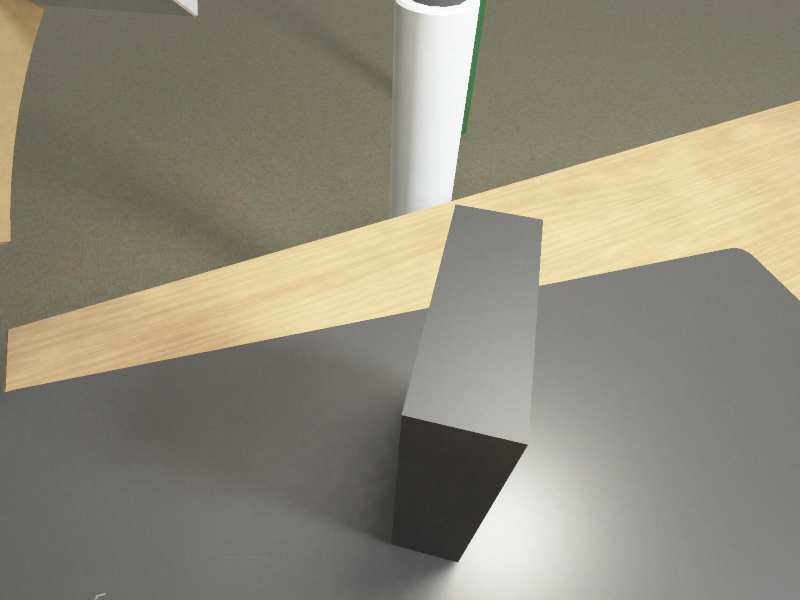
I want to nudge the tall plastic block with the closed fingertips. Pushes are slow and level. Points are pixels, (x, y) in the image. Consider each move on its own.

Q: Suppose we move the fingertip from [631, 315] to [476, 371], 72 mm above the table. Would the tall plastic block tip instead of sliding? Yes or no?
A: Yes

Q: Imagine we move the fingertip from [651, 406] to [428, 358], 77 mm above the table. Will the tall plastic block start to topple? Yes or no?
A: Yes

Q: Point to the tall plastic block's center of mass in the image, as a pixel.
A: [456, 404]

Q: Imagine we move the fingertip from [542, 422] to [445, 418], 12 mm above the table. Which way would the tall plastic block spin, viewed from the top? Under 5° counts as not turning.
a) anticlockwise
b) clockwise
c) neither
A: a

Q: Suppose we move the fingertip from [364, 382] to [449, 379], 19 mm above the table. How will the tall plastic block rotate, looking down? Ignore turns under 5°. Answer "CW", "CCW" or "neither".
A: CW

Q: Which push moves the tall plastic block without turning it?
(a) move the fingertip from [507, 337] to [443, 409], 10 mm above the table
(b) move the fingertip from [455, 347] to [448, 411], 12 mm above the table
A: (b)
